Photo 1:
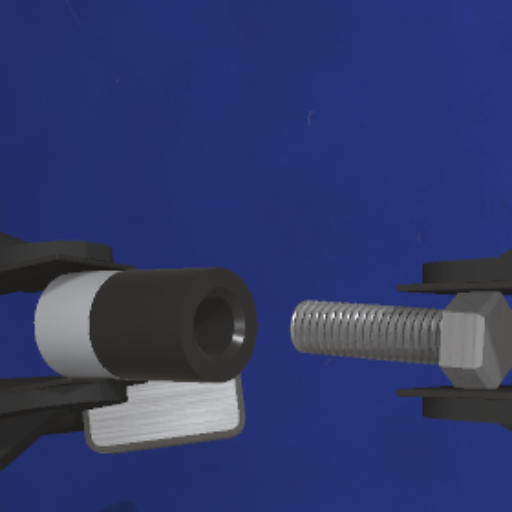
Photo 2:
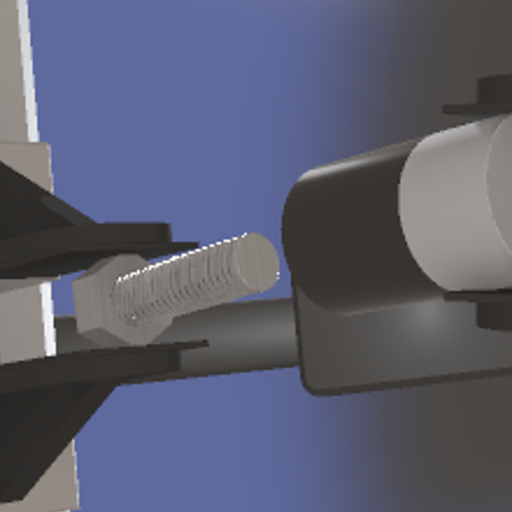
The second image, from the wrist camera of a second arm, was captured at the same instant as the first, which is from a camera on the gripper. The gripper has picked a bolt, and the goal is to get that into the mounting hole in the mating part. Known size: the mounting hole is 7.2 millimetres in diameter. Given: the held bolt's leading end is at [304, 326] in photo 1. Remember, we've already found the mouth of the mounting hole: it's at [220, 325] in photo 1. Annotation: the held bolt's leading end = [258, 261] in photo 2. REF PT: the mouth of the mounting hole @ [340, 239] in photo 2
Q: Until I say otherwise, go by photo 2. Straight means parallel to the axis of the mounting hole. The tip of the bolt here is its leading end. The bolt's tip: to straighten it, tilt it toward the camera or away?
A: Toward, by 4°.
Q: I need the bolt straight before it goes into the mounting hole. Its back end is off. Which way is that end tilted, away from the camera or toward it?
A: Toward the camera.
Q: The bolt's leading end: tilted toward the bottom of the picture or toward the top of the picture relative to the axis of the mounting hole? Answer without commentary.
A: up
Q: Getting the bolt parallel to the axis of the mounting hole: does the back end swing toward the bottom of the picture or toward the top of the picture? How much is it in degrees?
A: up, 3°
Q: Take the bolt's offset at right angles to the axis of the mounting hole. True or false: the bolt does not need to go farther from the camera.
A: True
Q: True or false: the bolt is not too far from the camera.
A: False
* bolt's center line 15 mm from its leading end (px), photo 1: [424, 335]
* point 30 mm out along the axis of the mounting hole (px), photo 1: [440, 325]
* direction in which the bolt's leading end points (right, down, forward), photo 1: [-0.90, -0.06, 0.44]
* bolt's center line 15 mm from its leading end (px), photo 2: [159, 291]
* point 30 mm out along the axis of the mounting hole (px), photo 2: [145, 283]
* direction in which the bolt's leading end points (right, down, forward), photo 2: [0.77, -0.23, -0.59]
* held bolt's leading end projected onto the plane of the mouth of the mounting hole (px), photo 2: [351, 240]
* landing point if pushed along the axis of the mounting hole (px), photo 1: [212, 326]
